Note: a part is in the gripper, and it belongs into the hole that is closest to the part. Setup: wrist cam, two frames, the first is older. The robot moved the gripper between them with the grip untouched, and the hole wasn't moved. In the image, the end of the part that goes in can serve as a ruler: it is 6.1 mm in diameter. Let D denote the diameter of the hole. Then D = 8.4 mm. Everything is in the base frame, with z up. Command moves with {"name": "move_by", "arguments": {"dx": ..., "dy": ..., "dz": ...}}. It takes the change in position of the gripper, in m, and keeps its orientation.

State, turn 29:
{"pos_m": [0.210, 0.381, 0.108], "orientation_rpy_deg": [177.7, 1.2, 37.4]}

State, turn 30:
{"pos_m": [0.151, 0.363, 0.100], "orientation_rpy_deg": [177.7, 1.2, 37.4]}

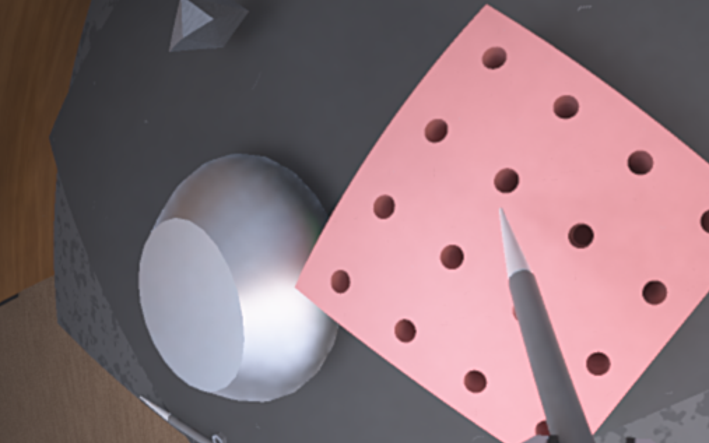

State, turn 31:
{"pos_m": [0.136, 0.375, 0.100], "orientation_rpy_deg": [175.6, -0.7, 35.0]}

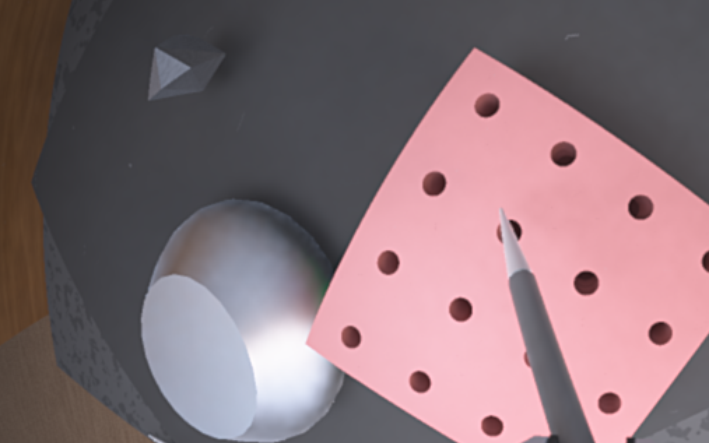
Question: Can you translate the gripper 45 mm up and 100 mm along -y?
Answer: {"name": "move_by", "arguments": {"dx": 0.000, "dy": -0.100, "dz": 0.045}}
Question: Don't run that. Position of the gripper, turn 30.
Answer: [0.151, 0.363, 0.100]
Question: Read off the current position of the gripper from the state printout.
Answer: [0.136, 0.375, 0.100]
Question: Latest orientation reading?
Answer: [175.6, -0.7, 35.0]
